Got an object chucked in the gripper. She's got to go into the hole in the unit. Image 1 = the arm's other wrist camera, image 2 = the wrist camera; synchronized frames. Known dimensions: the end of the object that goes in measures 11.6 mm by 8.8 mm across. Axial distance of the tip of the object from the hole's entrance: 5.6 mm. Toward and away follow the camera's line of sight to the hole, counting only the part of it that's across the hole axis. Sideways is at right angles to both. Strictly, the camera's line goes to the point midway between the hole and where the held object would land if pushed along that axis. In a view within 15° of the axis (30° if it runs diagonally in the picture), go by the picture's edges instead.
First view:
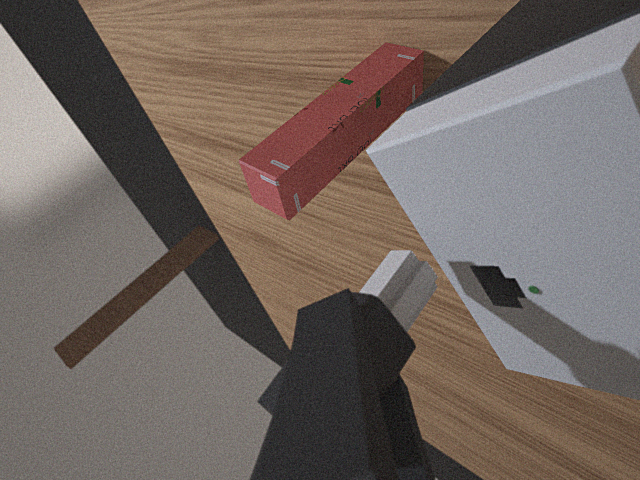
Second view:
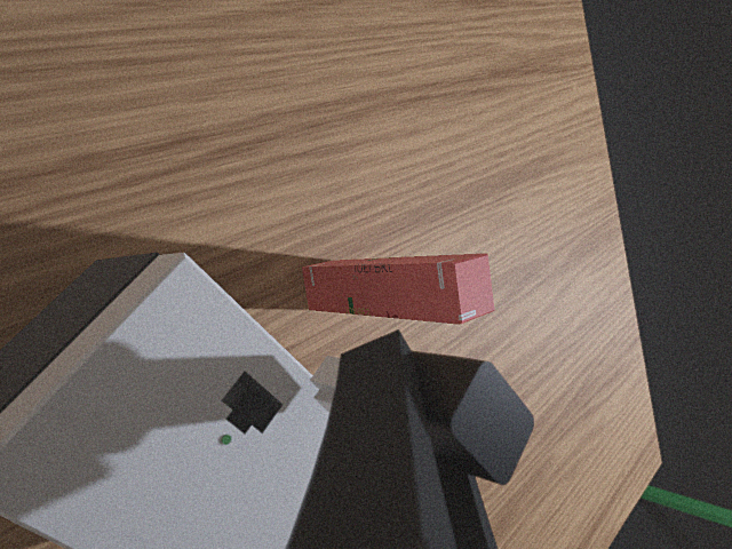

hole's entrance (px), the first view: [496, 286]
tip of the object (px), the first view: [414, 267]
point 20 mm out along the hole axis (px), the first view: [449, 357]
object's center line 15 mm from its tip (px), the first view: [379, 317]
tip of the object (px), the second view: [334, 383]
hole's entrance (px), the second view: [253, 402]
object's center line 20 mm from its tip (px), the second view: [393, 398]
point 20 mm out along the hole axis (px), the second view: [305, 425]
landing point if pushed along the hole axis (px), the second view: [320, 379]
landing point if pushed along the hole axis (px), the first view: [427, 251]
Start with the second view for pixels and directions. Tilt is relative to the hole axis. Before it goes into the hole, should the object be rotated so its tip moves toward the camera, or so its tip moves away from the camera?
It should be rotated so its tip moves toward the camera.
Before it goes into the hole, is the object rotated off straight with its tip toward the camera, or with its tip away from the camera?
It's rotated with its tip away from the camera.
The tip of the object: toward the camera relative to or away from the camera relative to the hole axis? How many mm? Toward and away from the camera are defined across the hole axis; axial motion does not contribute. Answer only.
away, 14.1 mm
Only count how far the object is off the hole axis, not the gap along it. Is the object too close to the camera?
No.
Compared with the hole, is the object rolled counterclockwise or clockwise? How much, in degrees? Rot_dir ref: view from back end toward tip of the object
clockwise, 1°
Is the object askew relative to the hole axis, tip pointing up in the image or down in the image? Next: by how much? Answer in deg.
down, 1°
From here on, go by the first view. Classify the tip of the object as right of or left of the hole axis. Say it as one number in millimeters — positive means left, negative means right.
16.4
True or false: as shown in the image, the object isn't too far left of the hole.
False
